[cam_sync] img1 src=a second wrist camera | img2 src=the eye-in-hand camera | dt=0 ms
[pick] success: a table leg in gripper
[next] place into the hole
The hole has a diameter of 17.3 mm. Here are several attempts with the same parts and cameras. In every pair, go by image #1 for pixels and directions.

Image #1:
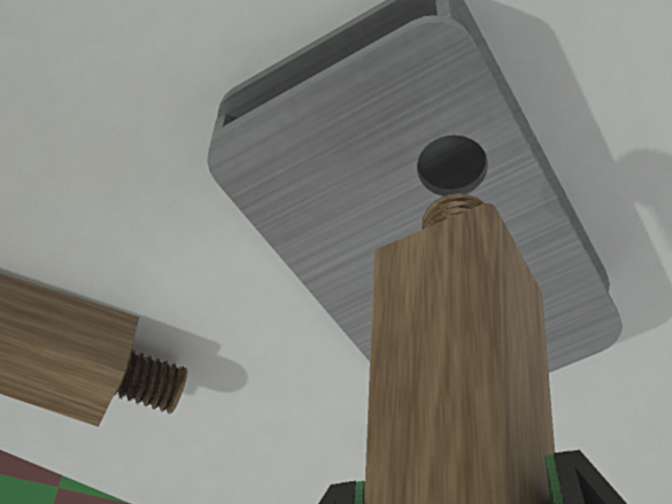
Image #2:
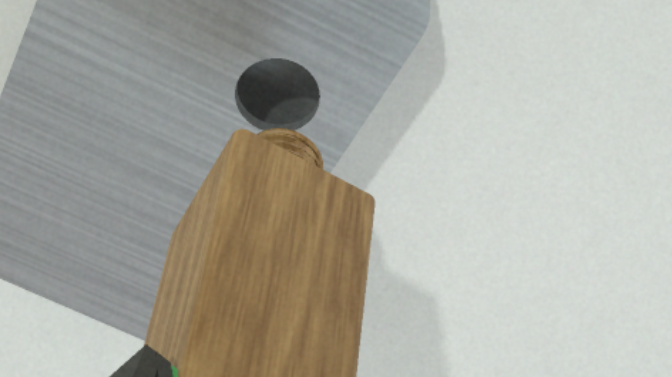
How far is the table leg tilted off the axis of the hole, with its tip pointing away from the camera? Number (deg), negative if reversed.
2.5
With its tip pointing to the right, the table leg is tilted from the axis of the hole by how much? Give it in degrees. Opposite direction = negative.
3.2
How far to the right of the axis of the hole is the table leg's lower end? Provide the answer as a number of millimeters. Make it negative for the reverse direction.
-0.3
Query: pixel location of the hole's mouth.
(452, 166)

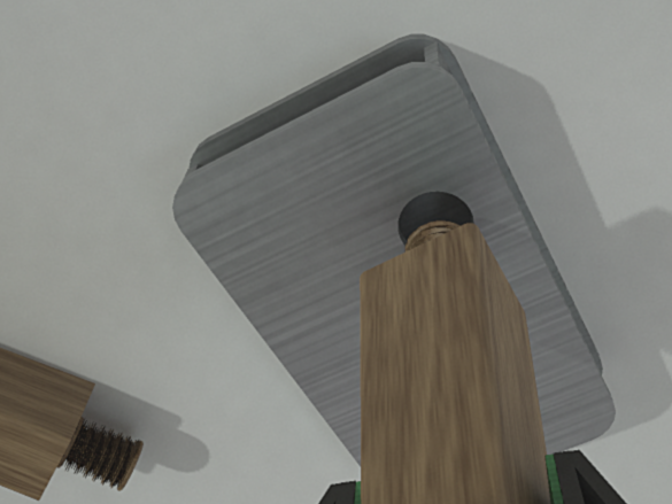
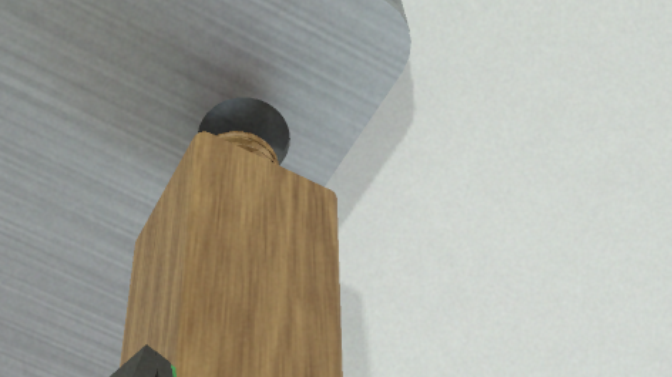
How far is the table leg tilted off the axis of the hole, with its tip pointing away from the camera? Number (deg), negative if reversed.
-0.1
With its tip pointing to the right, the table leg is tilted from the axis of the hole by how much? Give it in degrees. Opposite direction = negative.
-0.2
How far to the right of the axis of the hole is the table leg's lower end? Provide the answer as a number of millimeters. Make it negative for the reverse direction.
0.6
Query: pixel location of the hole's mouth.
(436, 226)

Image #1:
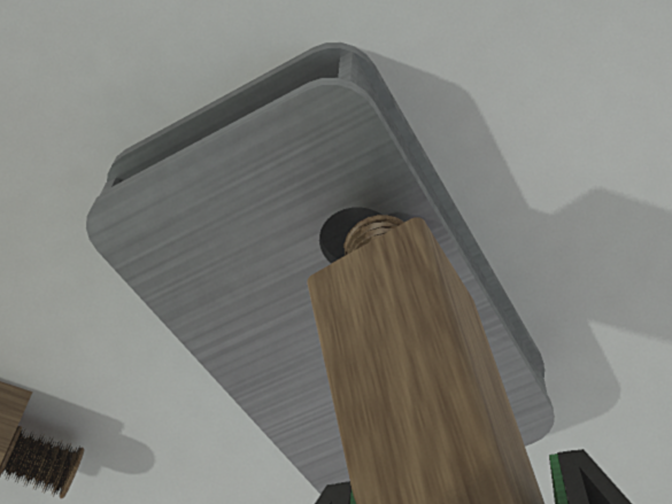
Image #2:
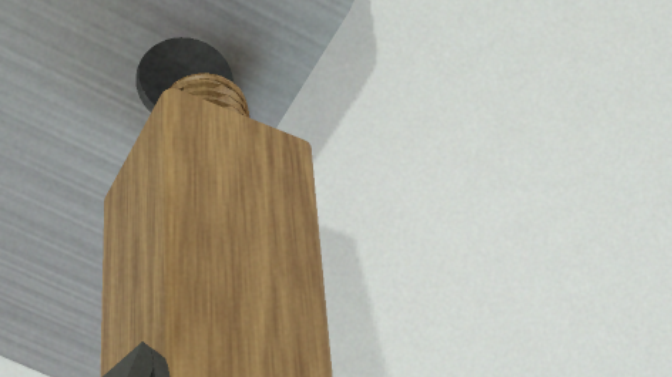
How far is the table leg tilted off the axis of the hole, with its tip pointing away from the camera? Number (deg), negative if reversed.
2.1
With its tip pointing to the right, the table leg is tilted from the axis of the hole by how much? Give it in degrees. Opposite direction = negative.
-8.7
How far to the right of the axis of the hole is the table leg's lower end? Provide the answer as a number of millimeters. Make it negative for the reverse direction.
4.6
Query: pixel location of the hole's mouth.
(358, 241)

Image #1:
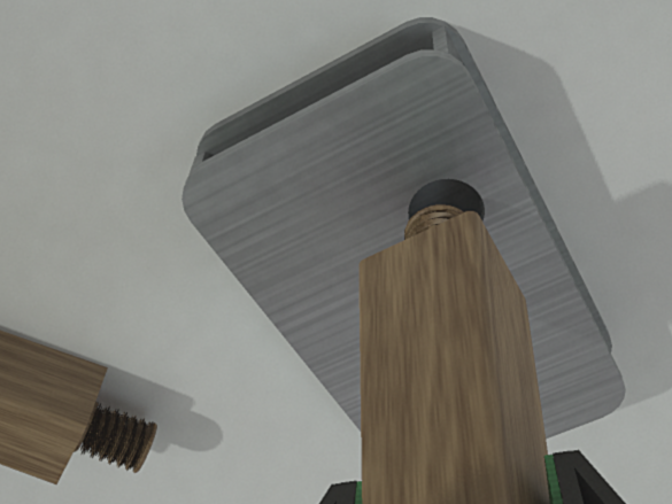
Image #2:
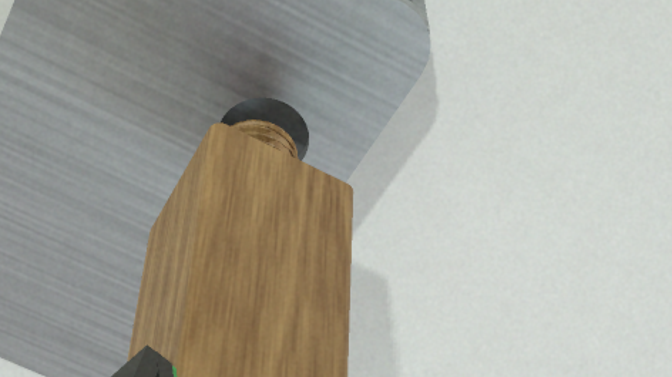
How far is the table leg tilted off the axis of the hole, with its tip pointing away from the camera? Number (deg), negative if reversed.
0.1
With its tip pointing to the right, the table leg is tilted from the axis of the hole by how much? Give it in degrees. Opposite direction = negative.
0.1
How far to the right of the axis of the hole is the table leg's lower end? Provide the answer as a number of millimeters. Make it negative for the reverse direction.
-1.8
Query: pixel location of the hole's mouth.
(446, 213)

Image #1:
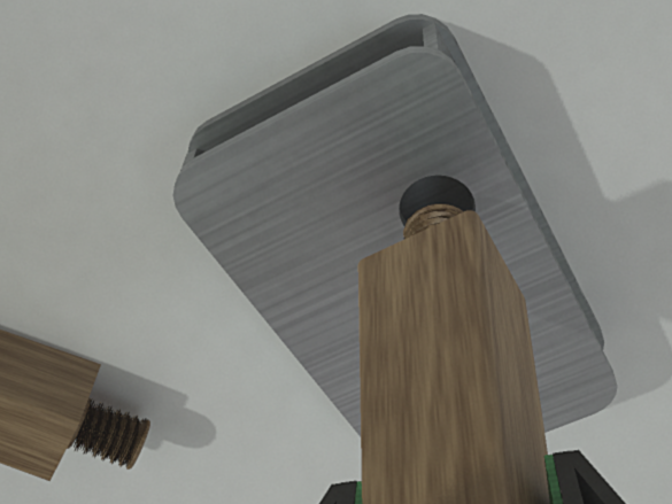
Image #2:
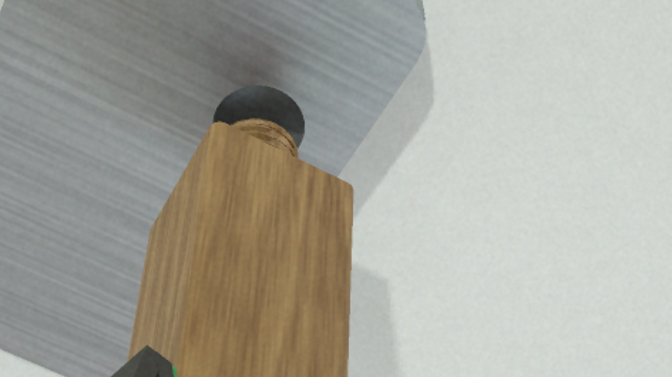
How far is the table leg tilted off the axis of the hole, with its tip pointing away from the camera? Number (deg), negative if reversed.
0.0
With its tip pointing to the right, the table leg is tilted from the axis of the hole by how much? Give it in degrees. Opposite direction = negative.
0.0
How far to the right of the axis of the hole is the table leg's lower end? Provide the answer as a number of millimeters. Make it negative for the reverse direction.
0.0
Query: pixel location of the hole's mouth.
(437, 209)

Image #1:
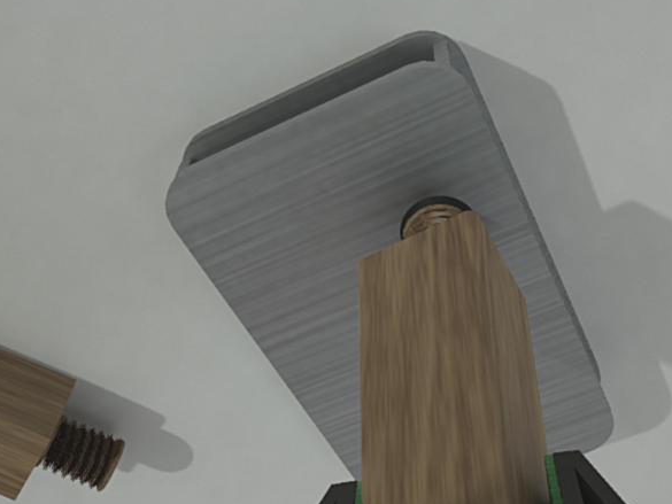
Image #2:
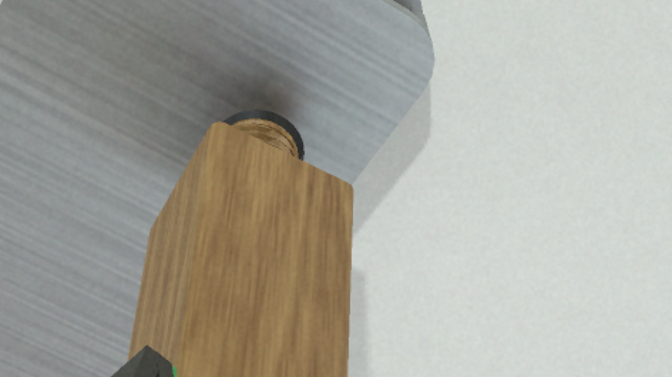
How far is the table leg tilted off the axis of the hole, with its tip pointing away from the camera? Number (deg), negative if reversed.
-2.4
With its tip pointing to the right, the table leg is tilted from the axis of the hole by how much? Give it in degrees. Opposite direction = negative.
0.0
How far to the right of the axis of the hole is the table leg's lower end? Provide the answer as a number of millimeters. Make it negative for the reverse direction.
-0.1
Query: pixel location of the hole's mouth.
(439, 231)
